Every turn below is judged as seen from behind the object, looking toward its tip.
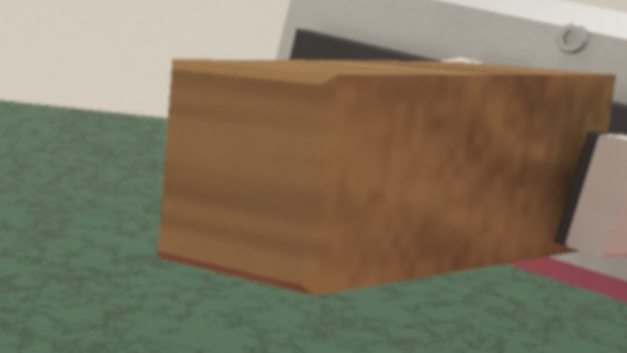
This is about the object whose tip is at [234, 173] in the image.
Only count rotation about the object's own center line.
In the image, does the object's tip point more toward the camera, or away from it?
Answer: toward
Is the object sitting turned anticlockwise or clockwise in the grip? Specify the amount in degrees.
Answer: 8° clockwise
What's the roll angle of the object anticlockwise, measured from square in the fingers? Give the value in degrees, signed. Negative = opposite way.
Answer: -8
